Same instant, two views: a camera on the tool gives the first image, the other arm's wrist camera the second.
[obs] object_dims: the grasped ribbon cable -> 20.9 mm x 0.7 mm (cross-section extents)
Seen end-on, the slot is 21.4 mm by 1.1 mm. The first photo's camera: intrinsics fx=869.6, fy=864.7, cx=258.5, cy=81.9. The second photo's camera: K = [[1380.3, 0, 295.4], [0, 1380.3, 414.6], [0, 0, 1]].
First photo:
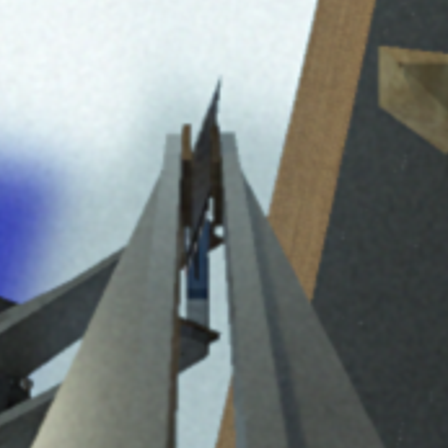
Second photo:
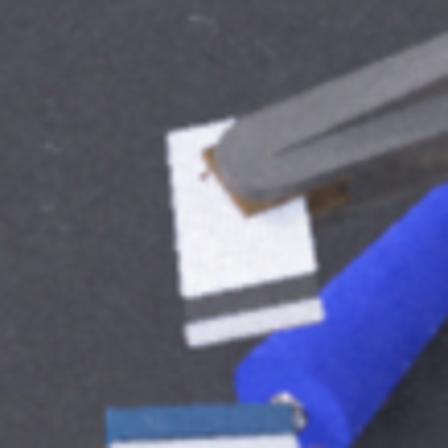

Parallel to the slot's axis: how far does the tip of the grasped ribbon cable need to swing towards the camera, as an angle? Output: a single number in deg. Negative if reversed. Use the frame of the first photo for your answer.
+1
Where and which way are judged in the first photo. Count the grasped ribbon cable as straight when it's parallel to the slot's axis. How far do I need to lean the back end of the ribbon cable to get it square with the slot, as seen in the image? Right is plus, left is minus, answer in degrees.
-3°
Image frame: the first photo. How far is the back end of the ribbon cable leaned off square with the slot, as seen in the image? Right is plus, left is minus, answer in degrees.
3°
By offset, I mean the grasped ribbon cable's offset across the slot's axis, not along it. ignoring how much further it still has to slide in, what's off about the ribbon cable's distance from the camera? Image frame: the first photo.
it's too close
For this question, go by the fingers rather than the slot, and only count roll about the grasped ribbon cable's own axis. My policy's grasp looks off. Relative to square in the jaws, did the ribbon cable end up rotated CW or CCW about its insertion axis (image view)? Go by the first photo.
CW
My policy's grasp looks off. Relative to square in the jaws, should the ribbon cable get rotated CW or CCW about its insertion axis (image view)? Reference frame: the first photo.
CCW
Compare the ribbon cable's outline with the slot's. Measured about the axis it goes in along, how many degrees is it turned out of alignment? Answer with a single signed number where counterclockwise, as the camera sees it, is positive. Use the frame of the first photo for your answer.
-16 degrees
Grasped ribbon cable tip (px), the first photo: (196, 242)
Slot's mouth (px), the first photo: (196, 246)
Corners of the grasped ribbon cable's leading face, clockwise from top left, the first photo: (206, 210), (208, 211), (186, 276), (183, 275)
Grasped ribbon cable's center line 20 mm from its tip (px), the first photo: (201, 189)
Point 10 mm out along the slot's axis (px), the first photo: (196, 222)
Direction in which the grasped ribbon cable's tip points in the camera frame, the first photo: [-0.10, 0.73, 0.67]
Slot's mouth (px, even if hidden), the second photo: (198, 417)
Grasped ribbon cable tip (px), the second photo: (256, 333)
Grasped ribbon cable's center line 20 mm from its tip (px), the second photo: (243, 237)
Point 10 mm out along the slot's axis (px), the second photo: (192, 361)
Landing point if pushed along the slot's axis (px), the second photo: (267, 414)
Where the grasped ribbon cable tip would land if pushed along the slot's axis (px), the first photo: (196, 277)
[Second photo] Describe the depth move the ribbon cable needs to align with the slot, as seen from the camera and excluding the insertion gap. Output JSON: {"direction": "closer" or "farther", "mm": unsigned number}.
{"direction": "closer", "mm": 1}
